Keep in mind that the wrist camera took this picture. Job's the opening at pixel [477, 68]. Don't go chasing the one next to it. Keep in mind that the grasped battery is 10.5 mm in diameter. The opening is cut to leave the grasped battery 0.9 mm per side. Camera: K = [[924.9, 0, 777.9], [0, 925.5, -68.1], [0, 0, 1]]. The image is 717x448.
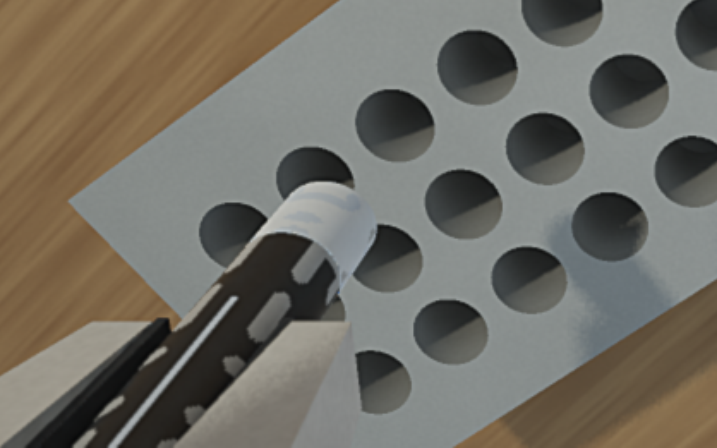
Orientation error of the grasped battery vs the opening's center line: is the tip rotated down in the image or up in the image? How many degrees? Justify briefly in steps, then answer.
Tip at (331, 219)
30 mm back along its center line: (163, 440)
If it were straight, that would be at (159, 414)
The difference has a component of 27.5 px down in the image
At about 10.53 px/mm, that's 27.5 / 10.53 = 2.6 mm
Its back end leans asin(2.6 / 30) = 5° that way, so its tip points up in the image
So: Up, 5 deg
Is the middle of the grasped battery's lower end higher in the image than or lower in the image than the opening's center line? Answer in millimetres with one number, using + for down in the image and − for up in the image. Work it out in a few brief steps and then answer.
Tip at (331, 219), opening at (477, 68)
Gap along the axis ≈ 36.6 mm
Pushed straight in, it lands at (444, 92)
Its miss has a component of 24.1 px down in the image
Scale that way ≈ 6.21 px/mm
Offset = 24.1 / 6.21 = 3.9 mm
So: +3.9
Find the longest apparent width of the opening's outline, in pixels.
82 px
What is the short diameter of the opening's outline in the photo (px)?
74 px
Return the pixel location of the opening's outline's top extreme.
(474, 29)
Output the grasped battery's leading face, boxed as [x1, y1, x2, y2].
[287, 181, 376, 256]
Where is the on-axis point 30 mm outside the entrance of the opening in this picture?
(397, 161)
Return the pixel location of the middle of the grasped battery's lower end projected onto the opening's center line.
(374, 188)
